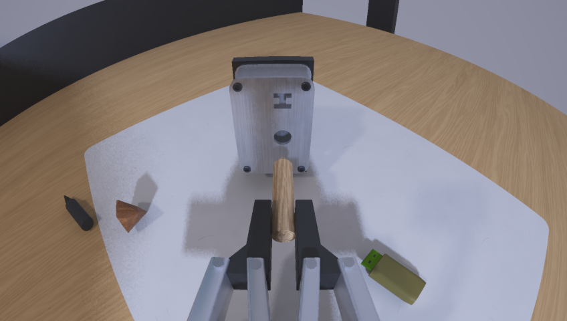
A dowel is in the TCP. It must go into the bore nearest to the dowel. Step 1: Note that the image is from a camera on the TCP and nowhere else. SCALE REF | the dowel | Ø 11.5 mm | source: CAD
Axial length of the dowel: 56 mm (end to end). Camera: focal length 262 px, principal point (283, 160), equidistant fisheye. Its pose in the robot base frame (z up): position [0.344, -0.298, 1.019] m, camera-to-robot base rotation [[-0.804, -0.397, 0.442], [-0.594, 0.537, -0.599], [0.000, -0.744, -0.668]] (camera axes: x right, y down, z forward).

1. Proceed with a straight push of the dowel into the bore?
Yes. It's lined up and straight, so push it straight in.
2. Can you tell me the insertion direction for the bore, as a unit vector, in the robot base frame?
[0.60, -0.80, 0.00]
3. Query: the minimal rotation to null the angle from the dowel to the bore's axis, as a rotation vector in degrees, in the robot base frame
[0, 0, 0]
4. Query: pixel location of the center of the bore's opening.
(282, 137)
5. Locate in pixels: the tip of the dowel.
(282, 158)
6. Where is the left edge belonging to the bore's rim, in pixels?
(273, 137)
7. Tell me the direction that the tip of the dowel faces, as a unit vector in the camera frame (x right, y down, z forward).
[-0.01, -0.67, 0.74]
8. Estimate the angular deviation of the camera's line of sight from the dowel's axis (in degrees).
41
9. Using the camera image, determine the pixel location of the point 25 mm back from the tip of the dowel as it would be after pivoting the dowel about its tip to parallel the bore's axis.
(282, 188)
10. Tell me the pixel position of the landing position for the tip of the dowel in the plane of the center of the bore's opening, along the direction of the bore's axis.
(282, 137)
